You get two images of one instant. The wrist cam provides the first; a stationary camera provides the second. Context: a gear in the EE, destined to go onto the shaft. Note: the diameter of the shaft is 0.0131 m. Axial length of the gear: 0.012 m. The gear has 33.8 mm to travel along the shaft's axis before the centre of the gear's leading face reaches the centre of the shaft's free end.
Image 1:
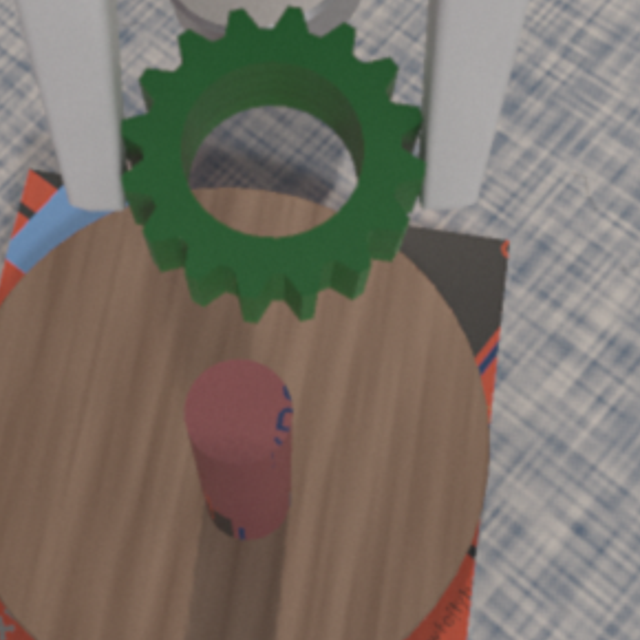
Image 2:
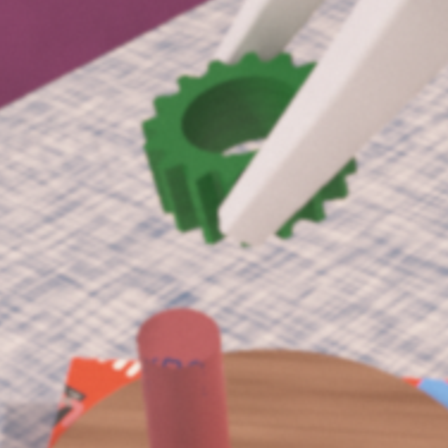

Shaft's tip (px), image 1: (238, 411)
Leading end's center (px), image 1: (272, 185)
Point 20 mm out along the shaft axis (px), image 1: (232, 359)
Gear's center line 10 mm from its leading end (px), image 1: (272, 154)
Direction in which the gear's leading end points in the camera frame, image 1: [0.01, 0.24, 0.97]
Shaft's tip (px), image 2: (178, 337)
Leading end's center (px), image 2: (257, 178)
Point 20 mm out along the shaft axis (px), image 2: (167, 238)
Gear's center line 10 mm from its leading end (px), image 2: (243, 123)
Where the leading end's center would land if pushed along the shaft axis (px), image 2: (269, 351)
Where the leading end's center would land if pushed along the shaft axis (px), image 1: (274, 303)

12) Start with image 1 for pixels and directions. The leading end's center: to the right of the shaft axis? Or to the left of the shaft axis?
Right

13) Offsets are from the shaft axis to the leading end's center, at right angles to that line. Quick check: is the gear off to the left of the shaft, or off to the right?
It's off to the right.

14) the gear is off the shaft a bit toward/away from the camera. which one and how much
away, 13.5 mm

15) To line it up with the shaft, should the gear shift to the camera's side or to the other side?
the camera's side

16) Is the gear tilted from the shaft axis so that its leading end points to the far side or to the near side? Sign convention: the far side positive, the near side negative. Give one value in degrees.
9

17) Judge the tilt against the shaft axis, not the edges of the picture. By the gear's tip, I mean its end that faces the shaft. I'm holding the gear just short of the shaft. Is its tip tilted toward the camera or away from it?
Away from the camera.
